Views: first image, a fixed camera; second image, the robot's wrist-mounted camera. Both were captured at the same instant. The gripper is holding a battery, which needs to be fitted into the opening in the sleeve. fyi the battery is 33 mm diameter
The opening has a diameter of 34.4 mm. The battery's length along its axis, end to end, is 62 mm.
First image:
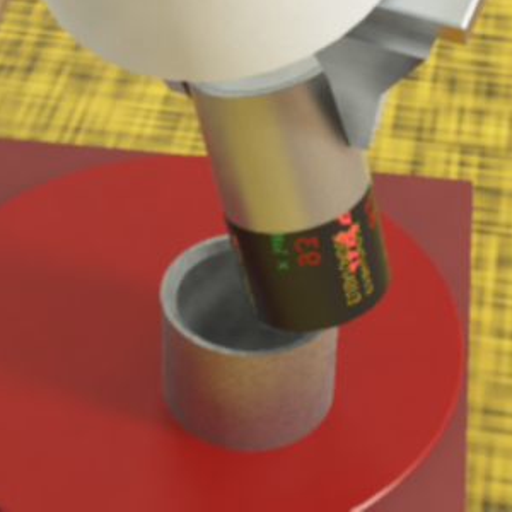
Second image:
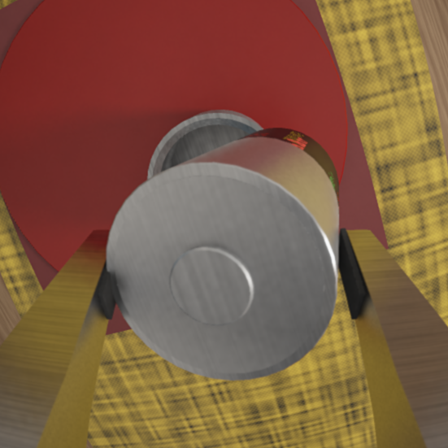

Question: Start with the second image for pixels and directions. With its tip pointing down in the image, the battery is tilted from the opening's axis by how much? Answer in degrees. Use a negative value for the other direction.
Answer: 0
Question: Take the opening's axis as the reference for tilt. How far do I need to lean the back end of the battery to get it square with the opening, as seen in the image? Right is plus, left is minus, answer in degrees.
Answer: 14°
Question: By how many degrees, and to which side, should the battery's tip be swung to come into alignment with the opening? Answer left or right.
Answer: 14 degrees, left
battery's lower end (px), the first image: (318, 285)
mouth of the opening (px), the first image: (249, 291)
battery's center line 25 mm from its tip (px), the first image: (296, 195)
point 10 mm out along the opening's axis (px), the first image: (250, 259)
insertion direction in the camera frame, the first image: [0.01, 0.80, 0.60]
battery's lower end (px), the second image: (278, 188)
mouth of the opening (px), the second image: (217, 184)
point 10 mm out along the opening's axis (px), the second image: (216, 192)
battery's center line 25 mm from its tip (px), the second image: (261, 213)
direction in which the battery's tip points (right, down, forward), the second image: [0.25, -0.16, 0.96]
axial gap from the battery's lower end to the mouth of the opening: 8 mm
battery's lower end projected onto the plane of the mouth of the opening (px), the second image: (274, 182)
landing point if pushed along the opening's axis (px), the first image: (316, 313)
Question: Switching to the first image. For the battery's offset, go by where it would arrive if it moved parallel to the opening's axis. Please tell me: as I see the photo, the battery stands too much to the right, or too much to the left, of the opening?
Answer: Too much to the right
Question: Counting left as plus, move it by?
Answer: 15 mm
